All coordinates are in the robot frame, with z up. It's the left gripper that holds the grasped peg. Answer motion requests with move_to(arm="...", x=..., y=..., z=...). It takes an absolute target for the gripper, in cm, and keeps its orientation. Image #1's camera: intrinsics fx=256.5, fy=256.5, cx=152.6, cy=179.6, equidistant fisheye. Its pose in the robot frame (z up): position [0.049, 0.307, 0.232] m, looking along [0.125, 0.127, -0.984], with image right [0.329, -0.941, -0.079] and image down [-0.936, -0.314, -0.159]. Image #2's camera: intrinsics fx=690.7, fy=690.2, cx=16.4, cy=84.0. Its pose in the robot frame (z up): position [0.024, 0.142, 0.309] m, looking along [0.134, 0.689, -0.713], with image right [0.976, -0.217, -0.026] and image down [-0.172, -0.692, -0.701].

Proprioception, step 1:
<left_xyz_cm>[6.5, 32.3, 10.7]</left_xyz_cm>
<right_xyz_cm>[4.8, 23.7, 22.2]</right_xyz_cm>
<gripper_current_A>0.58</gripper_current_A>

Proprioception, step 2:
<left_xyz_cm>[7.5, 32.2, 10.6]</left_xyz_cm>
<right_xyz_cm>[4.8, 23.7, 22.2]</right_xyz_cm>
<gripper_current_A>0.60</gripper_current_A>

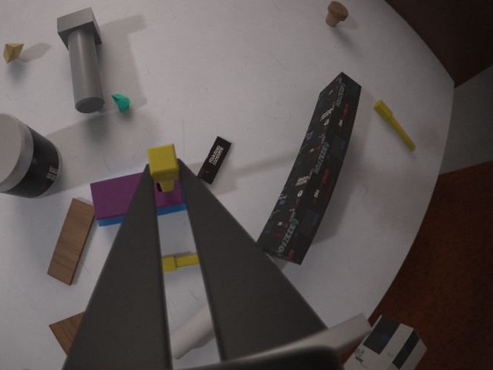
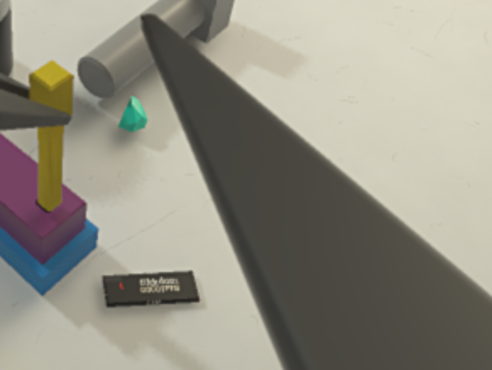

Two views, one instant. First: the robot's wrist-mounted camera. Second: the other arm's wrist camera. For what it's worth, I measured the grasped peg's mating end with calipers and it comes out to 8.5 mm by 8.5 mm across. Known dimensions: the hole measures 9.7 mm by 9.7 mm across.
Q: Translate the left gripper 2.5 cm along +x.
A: move_to(arm="left", x=10.0, y=32.2, z=10.6)
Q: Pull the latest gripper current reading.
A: 0.60 A
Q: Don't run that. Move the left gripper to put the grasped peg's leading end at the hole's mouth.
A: move_to(arm="left", x=7.5, y=32.6, z=10.1)
